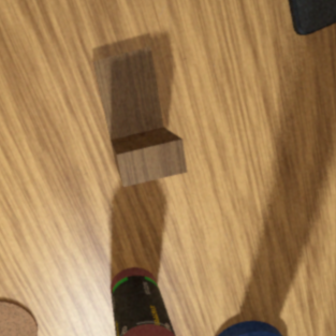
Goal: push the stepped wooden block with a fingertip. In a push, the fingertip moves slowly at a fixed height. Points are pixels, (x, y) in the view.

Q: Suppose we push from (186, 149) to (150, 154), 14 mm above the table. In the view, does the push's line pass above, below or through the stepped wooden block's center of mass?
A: Below it

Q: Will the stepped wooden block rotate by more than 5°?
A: Yes
